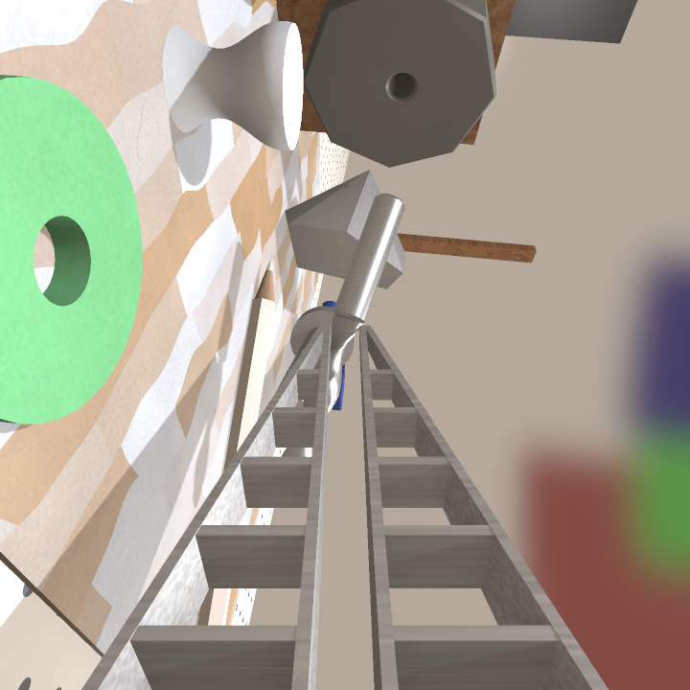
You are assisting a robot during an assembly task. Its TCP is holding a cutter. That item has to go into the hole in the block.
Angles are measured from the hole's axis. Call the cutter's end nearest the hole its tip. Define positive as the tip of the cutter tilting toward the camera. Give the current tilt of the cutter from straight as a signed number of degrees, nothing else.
20

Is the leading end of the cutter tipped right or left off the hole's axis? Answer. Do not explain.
Right

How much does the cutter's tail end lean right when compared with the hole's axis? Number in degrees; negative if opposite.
-14

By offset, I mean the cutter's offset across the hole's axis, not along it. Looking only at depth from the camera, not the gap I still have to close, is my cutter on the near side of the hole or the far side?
It's on the near side.

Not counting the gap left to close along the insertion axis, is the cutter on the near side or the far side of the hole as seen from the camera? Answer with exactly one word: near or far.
near

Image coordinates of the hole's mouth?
(401,87)

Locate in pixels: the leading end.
(390,200)

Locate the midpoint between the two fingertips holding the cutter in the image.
(344,333)

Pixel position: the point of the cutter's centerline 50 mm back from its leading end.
(332,361)

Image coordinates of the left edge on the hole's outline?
(388,86)

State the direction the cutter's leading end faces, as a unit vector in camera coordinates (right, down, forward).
[0.33, -0.93, 0.13]

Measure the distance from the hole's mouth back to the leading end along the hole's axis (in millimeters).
63 mm

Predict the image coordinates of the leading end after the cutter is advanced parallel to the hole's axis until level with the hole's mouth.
(402,73)
